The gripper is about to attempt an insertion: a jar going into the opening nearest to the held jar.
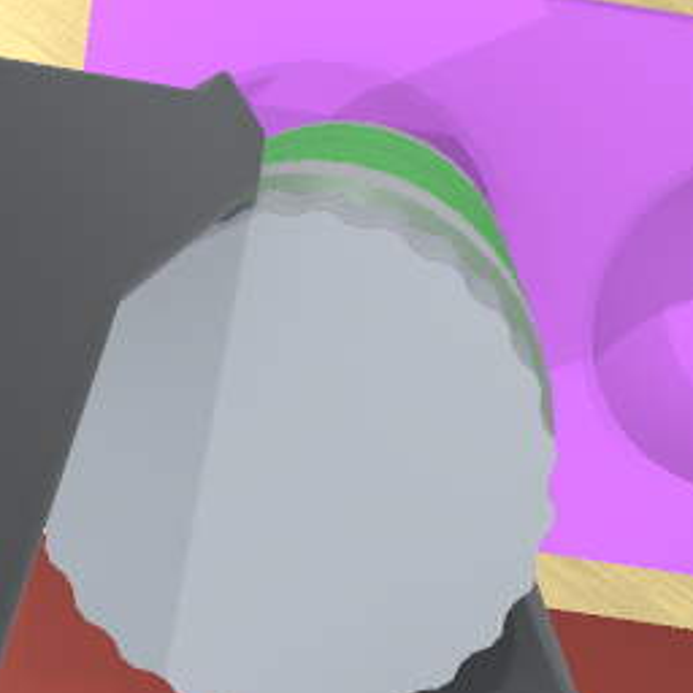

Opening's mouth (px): (311, 256)
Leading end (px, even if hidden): (344, 281)
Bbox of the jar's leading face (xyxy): [196, 131, 496, 427]
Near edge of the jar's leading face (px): (335, 131)
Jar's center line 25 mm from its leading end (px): (331, 321)
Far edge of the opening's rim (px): (324, 428)
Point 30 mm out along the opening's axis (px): (313, 328)
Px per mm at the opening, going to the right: 6.1
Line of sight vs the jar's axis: 13°
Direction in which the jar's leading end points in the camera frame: [0.11, -0.08, 0.99]
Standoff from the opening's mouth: 4.2 mm
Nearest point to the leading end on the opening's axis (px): (311, 265)
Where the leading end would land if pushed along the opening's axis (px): (343, 272)

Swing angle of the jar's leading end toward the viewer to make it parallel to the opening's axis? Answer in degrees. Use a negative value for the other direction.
+8

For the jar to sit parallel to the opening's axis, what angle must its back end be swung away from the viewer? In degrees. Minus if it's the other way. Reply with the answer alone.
+8

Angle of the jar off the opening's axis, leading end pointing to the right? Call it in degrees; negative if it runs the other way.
+6

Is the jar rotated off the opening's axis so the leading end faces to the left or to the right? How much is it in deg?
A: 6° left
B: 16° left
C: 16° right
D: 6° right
D

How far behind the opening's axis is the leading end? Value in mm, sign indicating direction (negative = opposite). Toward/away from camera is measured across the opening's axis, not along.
+3.0

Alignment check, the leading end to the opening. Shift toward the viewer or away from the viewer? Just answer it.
Toward
